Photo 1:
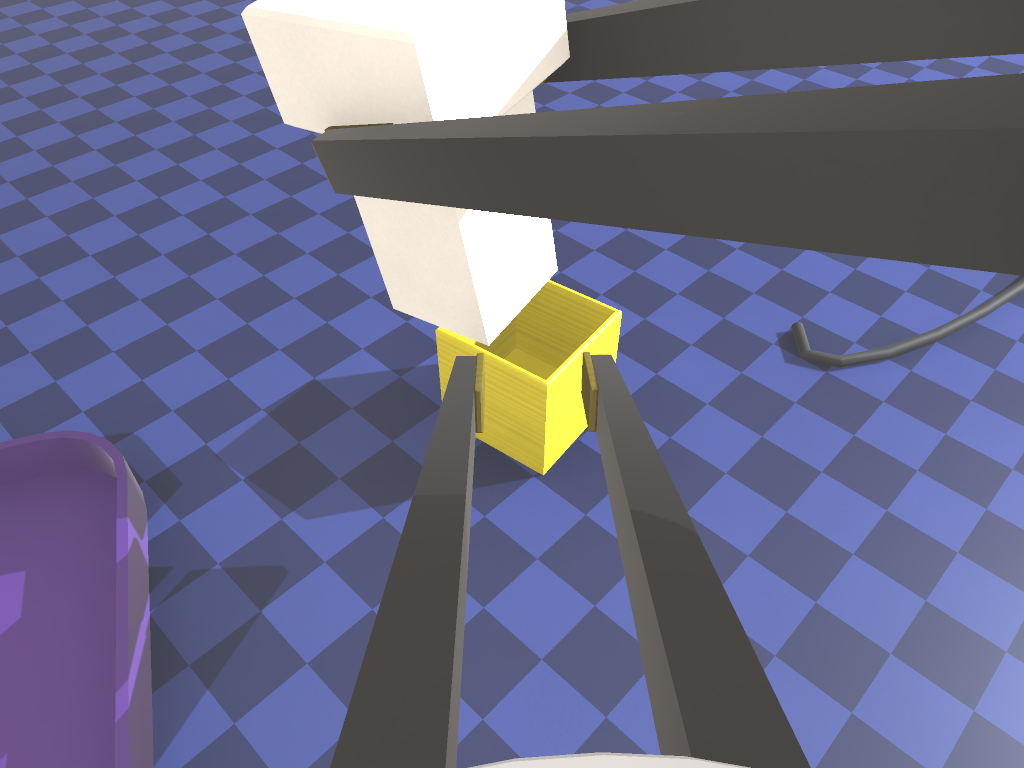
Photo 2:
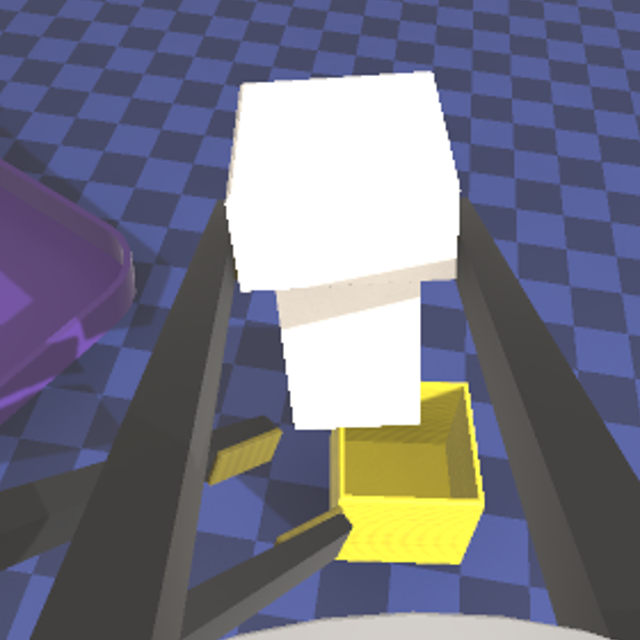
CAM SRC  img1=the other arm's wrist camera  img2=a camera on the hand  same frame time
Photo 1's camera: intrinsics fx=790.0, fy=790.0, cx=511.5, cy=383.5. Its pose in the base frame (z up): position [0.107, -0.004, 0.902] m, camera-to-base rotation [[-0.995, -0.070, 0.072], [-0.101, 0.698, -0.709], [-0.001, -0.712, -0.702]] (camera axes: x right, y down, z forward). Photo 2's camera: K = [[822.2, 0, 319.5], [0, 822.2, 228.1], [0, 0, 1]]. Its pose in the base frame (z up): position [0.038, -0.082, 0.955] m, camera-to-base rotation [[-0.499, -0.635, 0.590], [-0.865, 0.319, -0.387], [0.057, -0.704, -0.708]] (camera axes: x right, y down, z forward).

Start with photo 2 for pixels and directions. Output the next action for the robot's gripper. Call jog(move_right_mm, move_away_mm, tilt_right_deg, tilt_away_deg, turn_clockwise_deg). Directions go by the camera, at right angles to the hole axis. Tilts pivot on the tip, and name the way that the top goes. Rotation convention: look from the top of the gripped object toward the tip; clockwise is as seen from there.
jog(16.0, -2.3, 8, -4, 1)
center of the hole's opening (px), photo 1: [530, 319]
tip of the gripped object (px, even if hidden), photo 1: [476, 293]
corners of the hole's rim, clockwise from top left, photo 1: [442, 328], [516, 267], [615, 311], [545, 380]
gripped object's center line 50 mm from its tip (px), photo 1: [430, 104]
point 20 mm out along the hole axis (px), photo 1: [531, 258]
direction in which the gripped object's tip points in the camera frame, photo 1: [0.15, 0.67, 0.73]
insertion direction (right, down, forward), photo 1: [0.00, 0.71, 0.70]
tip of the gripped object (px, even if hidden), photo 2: [354, 381]
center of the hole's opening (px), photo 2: [407, 437]
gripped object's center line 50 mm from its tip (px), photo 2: [344, 228]
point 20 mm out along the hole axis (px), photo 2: [418, 394]
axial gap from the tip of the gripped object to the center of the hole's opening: 0.0159 m
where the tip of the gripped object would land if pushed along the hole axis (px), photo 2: [349, 416]
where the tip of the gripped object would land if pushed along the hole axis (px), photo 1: [478, 341]
